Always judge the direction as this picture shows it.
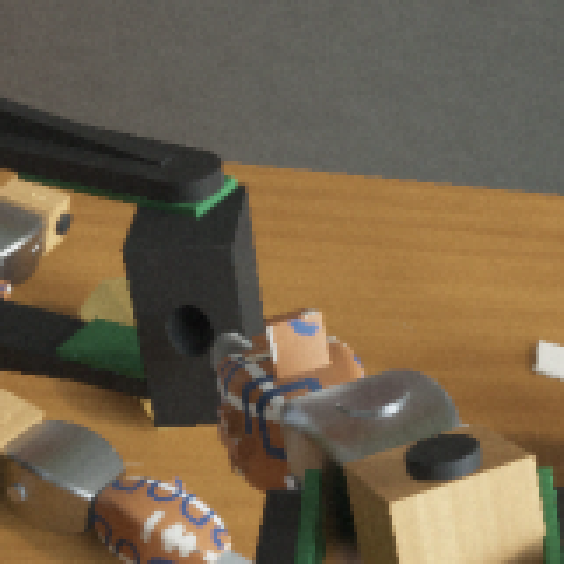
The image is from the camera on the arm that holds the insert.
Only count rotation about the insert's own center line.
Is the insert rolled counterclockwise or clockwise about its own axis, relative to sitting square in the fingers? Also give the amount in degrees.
counterclockwise, 9°
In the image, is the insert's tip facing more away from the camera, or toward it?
away
